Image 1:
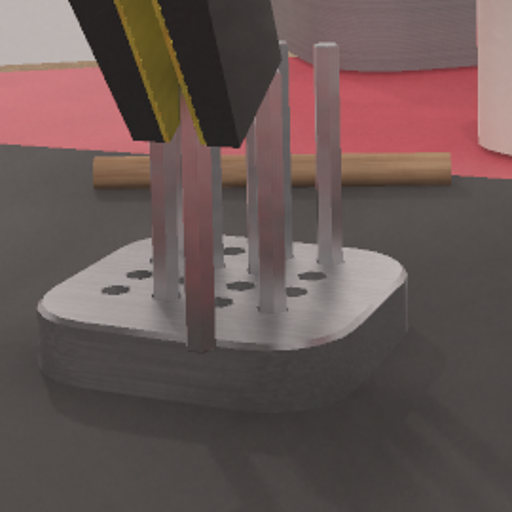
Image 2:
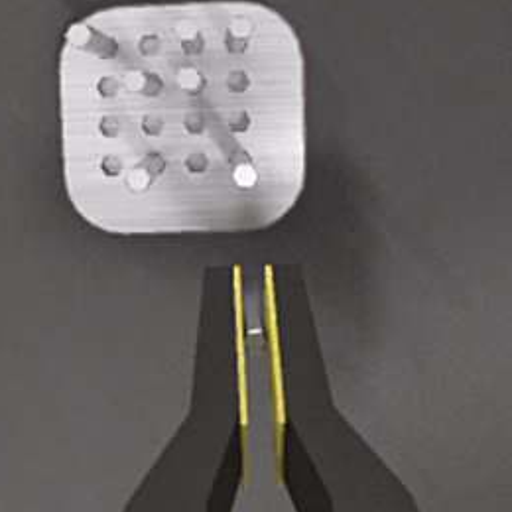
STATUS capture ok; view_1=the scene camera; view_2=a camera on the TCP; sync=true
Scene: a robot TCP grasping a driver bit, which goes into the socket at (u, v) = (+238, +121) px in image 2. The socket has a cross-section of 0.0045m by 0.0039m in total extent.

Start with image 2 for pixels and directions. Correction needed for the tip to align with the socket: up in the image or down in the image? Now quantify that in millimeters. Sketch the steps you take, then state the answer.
Tip at [246, 285], socket at [238, 121]
Gap along the axis ≈ 2.8 mm
Pushed straight in, it lands at [246, 282]
Its miss has a component of 161.8 px down in the image
Scale that way ≈ 5.34 px/mm
Offset = 161.8 / 5.34 = 30.3 mm
=> 30.3 mm up
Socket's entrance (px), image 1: [292, 291]
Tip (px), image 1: [200, 348]
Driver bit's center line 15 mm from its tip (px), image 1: [197, 224]
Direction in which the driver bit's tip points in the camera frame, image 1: [0.02, 1.00, 0.09]
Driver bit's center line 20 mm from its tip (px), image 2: [250, 312]
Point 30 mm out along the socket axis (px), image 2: [243, 126]
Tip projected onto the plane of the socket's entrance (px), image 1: [201, 370]
